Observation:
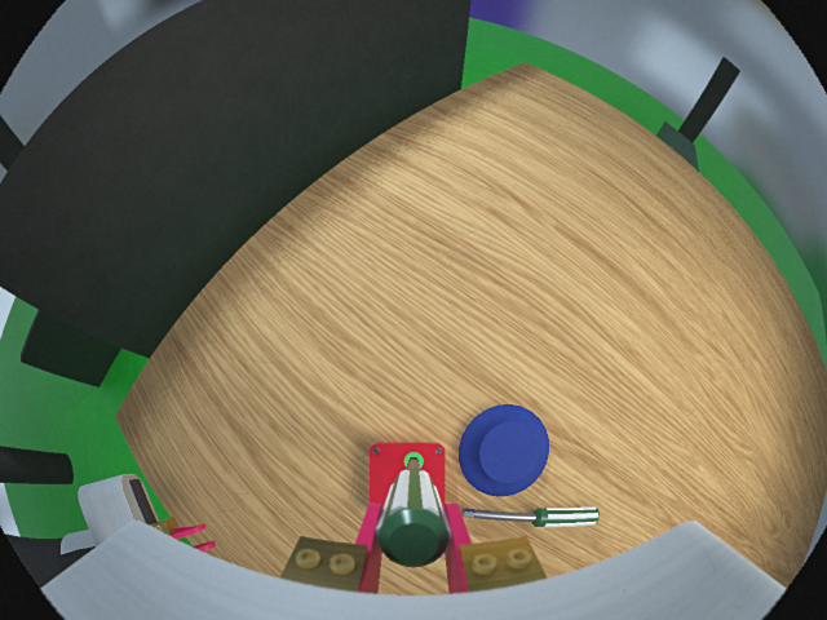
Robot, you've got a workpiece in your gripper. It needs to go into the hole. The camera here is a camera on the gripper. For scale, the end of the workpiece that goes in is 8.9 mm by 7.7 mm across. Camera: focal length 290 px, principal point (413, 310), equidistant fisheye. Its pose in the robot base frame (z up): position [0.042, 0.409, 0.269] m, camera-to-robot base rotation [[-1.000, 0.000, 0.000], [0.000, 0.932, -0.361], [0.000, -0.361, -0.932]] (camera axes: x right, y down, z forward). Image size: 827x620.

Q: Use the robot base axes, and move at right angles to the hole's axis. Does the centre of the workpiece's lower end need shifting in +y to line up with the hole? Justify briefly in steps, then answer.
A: Move right ≈ 0.2 mm, along [-1.00, 0.00, 0.00]
Move down in the image ≈ 2.6 mm, along [0.00, 1.00, 0.00]
y: 0.2 × 0.0 + 2.6 × 1.0 = 2.6 mm
So: Yes
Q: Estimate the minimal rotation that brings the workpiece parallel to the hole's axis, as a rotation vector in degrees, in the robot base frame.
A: [0, 0, 0]
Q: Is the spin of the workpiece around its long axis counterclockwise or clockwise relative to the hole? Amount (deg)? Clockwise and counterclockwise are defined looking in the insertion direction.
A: Can't tell exactly from this view: somewhere between 30° clockwise and 0°. I'd look again from closer, or from another side.
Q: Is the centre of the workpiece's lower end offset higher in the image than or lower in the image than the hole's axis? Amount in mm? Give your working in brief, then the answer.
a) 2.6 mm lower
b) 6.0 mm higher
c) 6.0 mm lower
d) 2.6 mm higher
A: Tip at (413, 463), hole at (413, 461)
Gap along the axis ≈ 28.1 mm
Pushed straight in, it lands at (413, 458)
Its miss has a component of 3.0 px up in the image
Scale that way ≈ 1.15 px/mm
Offset = 3.0 / 1.15 = 2.6 mm
So: d
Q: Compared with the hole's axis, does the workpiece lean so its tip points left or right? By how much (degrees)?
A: 0°
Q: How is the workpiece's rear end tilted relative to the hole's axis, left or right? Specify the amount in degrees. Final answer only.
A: 0°
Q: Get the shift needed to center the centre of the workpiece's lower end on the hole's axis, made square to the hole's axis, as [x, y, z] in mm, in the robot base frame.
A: [-0.2, 2.6, 0.0]
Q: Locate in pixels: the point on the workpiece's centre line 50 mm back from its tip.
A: (413, 477)
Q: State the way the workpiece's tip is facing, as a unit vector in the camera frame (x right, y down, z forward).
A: [0.00, 0.36, 0.93]
